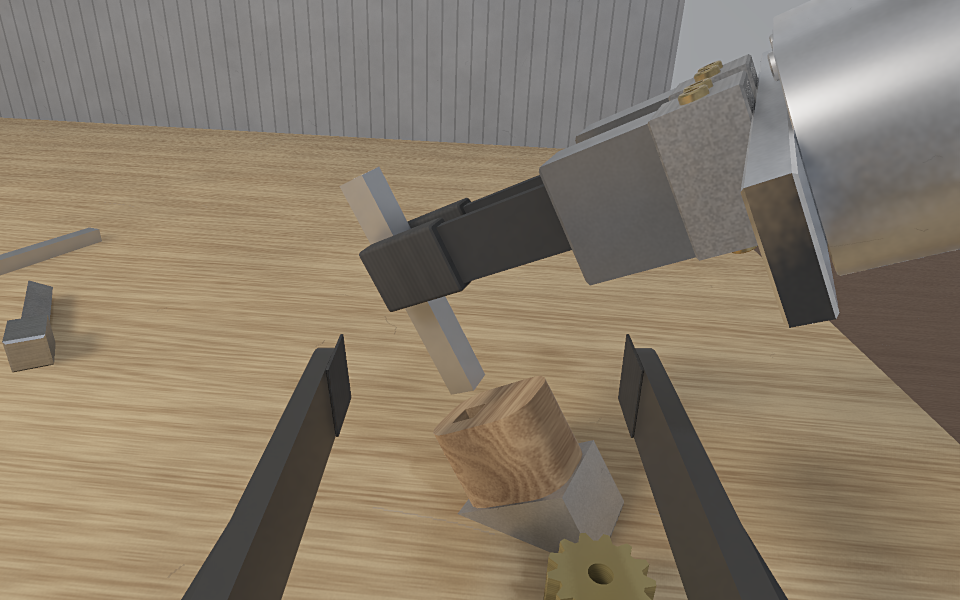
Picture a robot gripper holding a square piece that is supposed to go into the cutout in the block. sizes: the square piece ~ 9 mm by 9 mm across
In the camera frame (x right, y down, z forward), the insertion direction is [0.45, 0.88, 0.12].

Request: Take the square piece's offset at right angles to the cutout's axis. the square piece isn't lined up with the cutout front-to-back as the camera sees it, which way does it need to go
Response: back, away from the camera
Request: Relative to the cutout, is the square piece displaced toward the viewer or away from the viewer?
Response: Toward the viewer
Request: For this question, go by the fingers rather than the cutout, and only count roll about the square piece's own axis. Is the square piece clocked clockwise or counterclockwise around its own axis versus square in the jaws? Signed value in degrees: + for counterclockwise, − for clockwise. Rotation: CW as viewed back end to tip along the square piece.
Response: 0
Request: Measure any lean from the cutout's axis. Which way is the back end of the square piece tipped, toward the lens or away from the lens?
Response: Toward the lens
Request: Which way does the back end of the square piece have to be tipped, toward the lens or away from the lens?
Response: Away from the lens
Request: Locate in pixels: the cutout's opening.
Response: (469, 413)
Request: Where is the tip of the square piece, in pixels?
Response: (468, 384)
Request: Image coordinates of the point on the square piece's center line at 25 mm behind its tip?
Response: (433, 317)
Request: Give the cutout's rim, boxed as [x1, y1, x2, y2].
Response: [451, 403, 486, 423]
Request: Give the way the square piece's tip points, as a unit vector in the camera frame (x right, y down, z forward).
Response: [0.43, 0.86, 0.28]
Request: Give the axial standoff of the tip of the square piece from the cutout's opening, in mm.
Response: 9.2
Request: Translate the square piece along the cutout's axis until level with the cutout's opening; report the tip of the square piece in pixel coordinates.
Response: (481, 409)
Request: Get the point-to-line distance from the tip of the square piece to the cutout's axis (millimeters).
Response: 4.9
